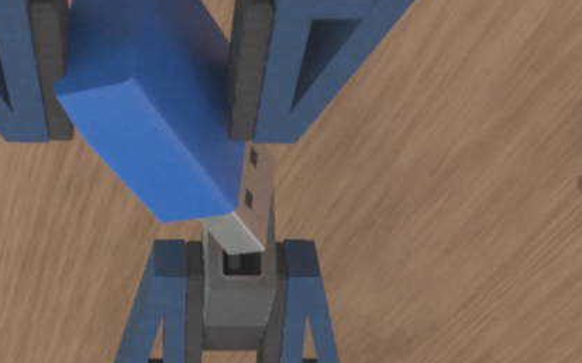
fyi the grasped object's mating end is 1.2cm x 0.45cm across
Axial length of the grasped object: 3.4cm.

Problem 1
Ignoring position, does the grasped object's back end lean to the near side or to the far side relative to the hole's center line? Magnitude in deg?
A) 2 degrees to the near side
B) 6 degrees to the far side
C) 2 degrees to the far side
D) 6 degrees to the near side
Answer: C
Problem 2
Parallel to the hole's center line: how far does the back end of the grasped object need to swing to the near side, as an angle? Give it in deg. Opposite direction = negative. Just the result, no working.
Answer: 2
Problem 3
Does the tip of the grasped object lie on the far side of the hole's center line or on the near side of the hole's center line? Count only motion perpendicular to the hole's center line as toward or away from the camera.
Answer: near side
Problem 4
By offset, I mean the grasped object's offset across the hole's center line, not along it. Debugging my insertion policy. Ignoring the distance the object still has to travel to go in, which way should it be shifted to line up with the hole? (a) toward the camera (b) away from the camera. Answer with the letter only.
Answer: b
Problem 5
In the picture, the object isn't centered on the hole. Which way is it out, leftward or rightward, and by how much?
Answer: Rightward, 1 mm
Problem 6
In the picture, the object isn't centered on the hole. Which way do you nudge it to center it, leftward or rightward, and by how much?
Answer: Leftward, 1 mm
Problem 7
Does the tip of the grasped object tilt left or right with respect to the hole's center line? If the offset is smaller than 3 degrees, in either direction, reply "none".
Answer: right
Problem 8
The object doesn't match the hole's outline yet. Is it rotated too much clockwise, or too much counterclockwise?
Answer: It's rotated too much clockwise.
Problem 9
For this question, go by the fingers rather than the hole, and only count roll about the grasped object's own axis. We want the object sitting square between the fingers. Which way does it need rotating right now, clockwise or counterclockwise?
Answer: It needs rotating counterclockwise, by 8°.
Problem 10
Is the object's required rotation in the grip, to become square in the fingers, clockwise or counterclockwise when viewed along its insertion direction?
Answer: Counterclockwise
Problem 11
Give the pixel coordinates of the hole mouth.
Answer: (241, 230)
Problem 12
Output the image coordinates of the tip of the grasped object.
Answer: (252, 207)
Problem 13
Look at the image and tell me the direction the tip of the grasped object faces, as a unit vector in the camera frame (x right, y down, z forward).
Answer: [0.46, 0.40, 0.79]
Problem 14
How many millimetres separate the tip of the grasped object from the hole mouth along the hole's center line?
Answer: 15 mm
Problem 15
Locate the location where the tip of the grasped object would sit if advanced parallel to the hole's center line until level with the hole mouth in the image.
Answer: (242, 260)
